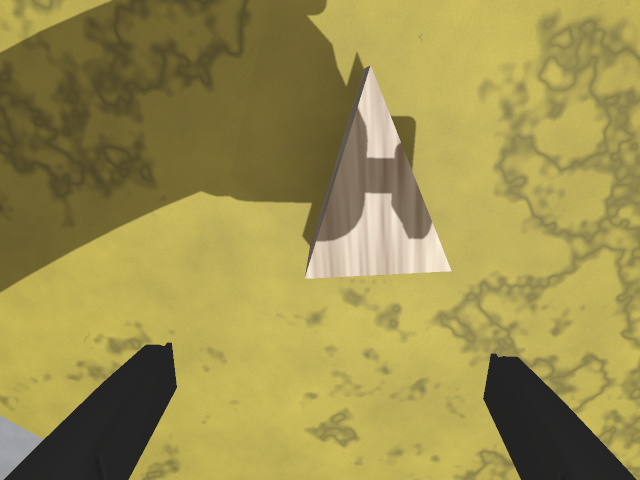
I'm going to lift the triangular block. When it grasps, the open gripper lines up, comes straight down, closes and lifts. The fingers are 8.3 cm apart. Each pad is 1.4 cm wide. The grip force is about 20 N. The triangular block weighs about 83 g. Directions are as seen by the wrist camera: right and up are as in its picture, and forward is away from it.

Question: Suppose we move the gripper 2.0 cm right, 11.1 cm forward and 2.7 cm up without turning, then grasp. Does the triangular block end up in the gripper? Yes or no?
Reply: Yes

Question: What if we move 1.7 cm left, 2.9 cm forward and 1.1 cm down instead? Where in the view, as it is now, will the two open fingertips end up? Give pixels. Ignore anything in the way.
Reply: (153, 372) and (401, 380)
